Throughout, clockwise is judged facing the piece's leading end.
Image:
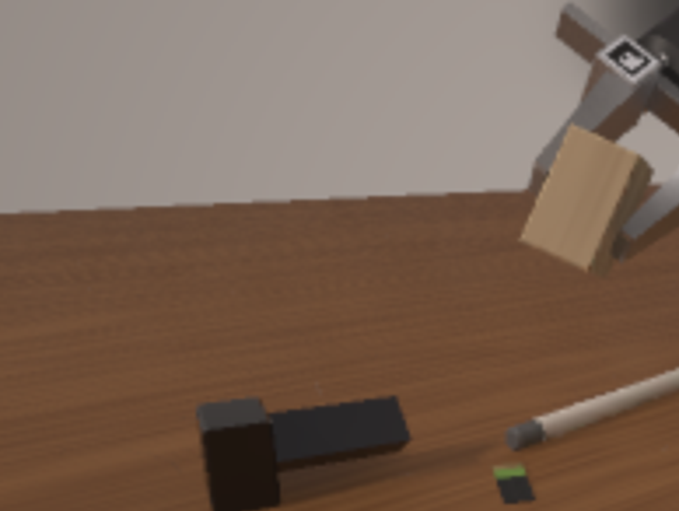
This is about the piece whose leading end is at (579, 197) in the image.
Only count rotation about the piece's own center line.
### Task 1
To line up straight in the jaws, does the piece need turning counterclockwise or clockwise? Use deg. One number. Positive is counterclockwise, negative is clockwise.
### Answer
-14
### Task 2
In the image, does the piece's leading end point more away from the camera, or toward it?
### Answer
toward
